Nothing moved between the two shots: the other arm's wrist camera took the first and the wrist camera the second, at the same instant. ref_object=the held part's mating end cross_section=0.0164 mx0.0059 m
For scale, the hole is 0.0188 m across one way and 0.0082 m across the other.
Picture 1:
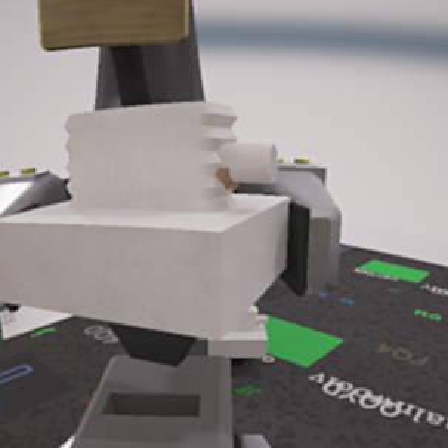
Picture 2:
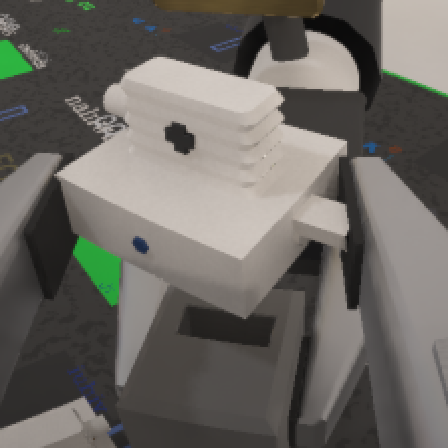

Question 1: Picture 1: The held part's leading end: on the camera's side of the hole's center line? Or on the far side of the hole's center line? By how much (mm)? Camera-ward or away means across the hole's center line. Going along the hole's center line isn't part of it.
camera's side, 3.8 mm
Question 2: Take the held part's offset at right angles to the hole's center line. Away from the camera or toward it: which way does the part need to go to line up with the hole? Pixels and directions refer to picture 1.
away
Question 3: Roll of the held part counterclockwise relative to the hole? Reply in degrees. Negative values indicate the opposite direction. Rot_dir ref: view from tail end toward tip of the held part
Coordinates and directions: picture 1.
-20.7
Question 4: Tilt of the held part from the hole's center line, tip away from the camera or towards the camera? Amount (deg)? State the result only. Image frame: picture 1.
0.0°
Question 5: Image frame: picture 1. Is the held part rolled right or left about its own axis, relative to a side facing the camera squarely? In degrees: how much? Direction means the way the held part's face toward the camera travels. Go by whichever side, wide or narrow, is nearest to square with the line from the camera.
left, 30.5°
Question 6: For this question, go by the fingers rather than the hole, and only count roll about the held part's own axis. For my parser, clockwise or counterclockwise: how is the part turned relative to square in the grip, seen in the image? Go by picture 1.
clockwise
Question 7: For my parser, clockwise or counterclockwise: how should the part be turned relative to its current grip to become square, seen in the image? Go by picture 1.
counterclockwise
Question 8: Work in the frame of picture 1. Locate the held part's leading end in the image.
x=157, y=358
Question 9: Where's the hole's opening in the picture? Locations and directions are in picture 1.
x=152, y=403
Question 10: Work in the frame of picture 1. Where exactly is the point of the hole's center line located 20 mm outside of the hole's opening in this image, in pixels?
x=144, y=308
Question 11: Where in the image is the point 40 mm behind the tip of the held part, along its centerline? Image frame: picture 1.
x=147, y=122
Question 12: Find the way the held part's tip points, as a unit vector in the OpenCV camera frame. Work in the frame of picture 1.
[0.00, 0.93, 0.36]
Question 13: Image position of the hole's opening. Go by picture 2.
x=225, y=325
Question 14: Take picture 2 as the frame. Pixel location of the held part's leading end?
x=214, y=272
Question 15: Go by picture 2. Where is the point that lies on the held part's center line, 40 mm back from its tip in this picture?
x=198, y=94
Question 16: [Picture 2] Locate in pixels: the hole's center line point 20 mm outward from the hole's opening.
x=219, y=256
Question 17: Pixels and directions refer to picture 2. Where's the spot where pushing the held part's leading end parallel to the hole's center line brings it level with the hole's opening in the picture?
x=218, y=311
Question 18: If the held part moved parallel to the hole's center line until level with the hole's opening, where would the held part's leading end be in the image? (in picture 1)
x=161, y=413
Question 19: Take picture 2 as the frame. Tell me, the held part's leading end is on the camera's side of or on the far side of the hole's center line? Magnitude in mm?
far side, 4.0 mm
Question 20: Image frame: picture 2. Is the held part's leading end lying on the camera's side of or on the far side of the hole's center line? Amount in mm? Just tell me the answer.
far side, 4.0 mm
